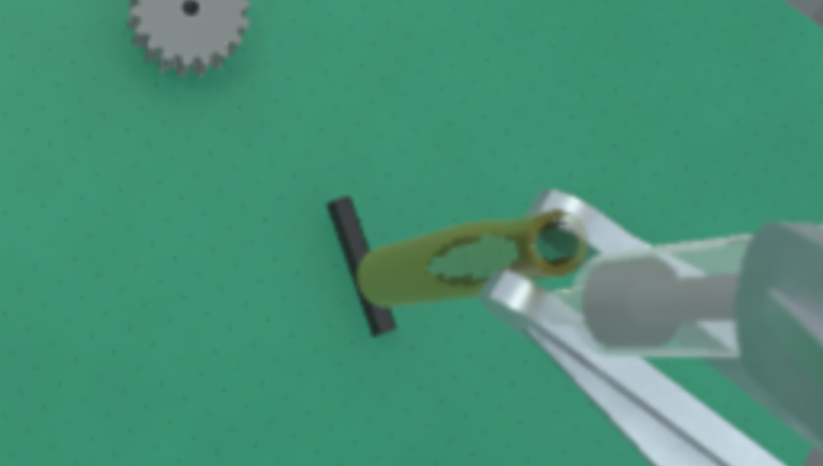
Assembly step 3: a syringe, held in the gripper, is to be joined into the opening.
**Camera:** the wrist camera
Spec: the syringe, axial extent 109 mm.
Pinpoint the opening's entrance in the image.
(558, 242)
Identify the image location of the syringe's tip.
(556, 308)
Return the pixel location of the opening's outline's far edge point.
(579, 239)
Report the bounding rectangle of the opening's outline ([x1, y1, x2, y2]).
[536, 219, 579, 266]
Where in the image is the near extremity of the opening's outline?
(536, 245)
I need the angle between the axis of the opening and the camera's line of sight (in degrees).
19.4°
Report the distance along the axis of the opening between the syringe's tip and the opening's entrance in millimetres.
3.2 mm
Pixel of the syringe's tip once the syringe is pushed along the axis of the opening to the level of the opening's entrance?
(549, 308)
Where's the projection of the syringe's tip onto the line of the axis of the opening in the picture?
(565, 241)
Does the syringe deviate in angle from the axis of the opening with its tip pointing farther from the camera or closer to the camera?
Closer
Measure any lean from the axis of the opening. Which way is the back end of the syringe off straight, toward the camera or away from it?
Away from the camera, by 8.7°.
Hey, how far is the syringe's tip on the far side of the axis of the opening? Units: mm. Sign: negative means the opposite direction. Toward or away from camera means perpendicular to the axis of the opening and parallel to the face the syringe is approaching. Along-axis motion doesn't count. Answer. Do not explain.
-2.5
